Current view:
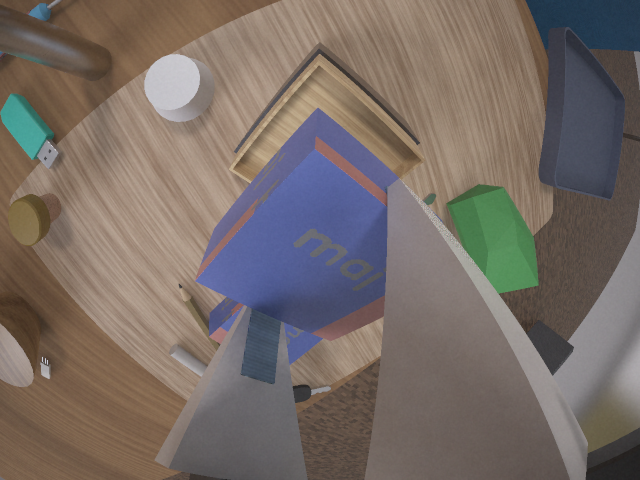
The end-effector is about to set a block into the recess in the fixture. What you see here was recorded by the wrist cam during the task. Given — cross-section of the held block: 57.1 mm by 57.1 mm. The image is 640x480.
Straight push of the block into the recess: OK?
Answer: Yes. It's lined up and straight, so guide it straight in.
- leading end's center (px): [326, 223]
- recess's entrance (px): [326, 162]
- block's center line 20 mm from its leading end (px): [326, 270]
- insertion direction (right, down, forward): [0.03, -0.70, 0.72]
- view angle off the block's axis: 42°
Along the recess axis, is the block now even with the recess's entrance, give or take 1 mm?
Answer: no
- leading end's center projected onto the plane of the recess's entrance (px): [326, 161]
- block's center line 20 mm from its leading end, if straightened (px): [326, 270]
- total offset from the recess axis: 0.3 mm
